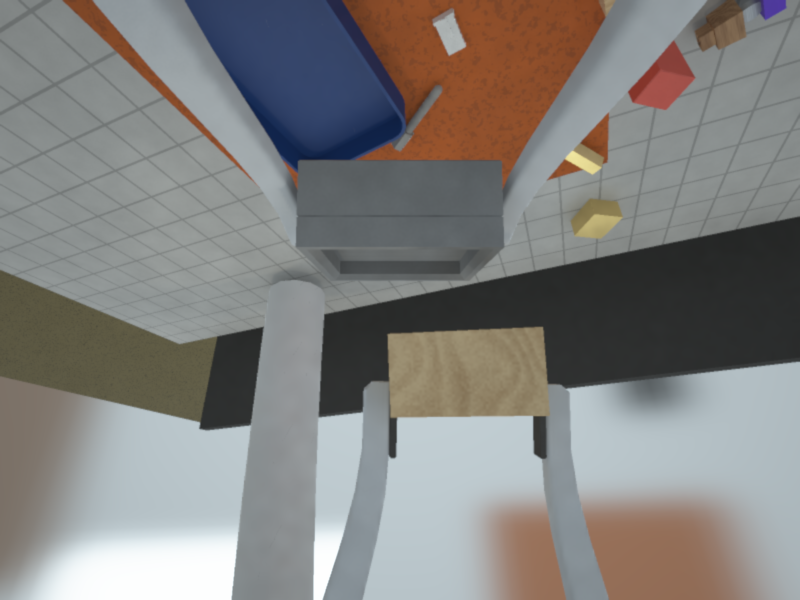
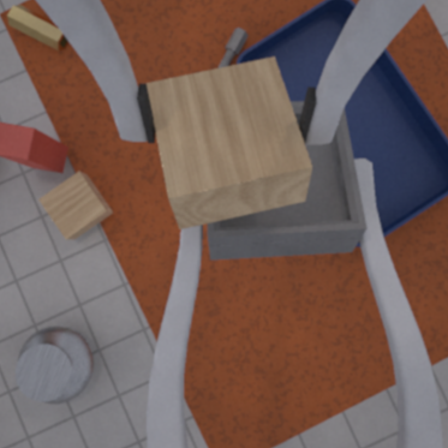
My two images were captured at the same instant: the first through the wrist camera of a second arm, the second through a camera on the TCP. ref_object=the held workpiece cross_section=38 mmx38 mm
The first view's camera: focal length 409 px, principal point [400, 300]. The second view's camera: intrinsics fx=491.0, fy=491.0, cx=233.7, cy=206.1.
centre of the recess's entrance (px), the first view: [399, 267]
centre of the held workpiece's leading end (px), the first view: [463, 332]
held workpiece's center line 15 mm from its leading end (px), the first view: [466, 384]
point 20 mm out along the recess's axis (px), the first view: [399, 329]
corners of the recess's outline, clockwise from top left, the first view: [315, 251], [484, 251], [460, 279], [339, 279]
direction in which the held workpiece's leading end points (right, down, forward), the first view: [-0.04, -0.99, 0.11]
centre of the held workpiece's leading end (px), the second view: [228, 161]
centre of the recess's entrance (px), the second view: [279, 163]
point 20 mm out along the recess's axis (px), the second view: [284, 132]
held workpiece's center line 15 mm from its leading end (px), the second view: [226, 134]
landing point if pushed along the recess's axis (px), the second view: [229, 192]
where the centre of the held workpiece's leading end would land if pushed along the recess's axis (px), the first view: [462, 260]

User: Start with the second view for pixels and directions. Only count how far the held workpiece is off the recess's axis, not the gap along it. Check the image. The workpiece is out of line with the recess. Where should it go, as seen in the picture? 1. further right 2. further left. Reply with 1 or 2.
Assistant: 1

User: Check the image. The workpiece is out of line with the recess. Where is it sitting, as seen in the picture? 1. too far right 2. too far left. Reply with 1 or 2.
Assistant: 2

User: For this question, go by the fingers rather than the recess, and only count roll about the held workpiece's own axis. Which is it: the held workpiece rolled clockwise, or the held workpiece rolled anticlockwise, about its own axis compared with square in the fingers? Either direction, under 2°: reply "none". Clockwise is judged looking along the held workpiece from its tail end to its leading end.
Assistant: anticlockwise

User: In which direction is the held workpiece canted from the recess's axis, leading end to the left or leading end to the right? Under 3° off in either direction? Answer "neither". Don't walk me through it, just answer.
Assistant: neither

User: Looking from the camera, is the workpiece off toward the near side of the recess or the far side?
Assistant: Near side

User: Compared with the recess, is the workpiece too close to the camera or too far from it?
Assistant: Too close

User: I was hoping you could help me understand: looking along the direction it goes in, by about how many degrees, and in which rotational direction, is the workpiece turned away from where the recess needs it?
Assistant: 10° counterclockwise

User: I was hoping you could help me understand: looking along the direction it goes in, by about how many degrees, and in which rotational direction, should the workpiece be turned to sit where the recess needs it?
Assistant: 10° clockwise
